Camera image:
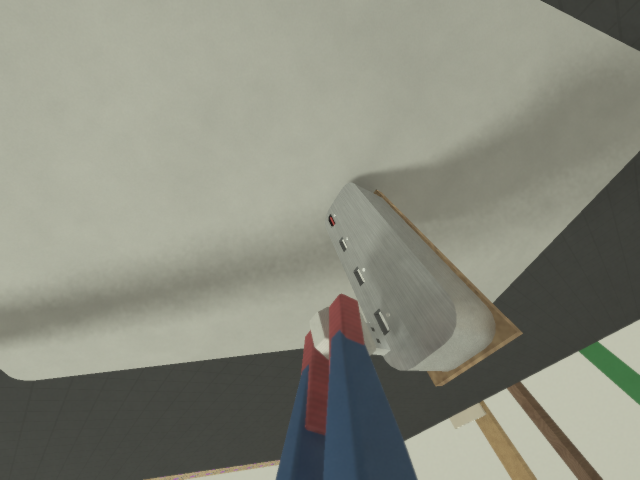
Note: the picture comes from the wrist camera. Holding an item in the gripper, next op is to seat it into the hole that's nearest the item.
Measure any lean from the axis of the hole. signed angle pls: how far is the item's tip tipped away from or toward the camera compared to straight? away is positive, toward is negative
+2.6°

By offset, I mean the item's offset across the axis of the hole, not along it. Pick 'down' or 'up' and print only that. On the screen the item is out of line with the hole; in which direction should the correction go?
up

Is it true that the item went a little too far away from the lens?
No

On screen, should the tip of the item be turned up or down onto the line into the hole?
up
